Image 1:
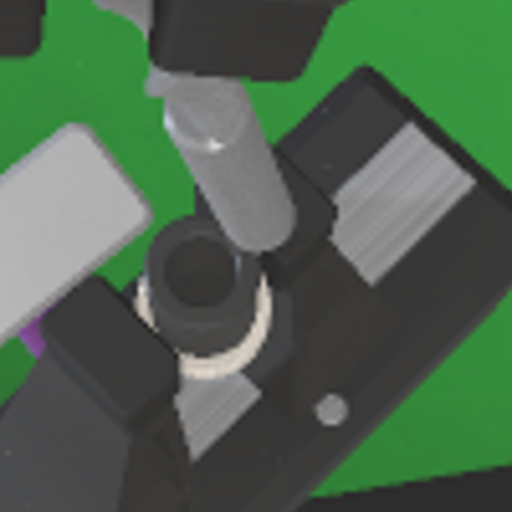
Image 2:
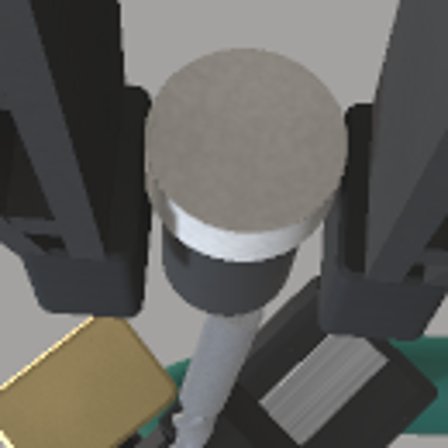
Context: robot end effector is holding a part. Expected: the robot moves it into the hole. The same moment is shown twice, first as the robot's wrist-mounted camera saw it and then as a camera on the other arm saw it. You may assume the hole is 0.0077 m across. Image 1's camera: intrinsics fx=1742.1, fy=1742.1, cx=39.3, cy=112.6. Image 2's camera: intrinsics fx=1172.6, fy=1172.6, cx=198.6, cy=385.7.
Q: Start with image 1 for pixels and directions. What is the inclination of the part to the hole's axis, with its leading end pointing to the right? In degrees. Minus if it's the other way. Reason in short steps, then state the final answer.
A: Leading end at (259,219)
30 mm back along its center line: (208,113)
If it were straight, that would be at (268,121)
The difference has a component of 60.3 px to the left
At about 13.37 px/mm, that's 60.3 / 13.37 = 4.5 mm
Its tail end leans asin(4.5 / 30) = 9° that way, so its leading end points to the right
Answer: 9
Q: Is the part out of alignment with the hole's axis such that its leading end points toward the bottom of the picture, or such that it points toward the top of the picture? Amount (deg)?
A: 2° down
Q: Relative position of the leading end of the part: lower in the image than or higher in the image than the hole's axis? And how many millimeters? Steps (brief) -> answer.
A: Leading end at (259,219), hole at (202,270)
Gap along the axis ≈ 28.2 mm
Pushed straight in, it lands at (253,283)
Its miss has a component of 14.4 px toward the bottom of the picture
Scale that way ≈ 9.18 px/mm
Offset = 14.4 / 9.18 = 1.6 mm
Answer: 1.6 mm lower
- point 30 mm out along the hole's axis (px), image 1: (199,198)
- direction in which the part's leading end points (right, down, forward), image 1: [0.24, 0.32, 0.92]
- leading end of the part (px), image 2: (238,305)
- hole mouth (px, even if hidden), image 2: (226,255)
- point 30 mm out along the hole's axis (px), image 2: (211,346)
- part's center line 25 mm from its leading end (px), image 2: (208,382)
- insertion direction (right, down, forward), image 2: [0.04, -0.26, -0.96]
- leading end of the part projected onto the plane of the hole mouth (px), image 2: (259,211)
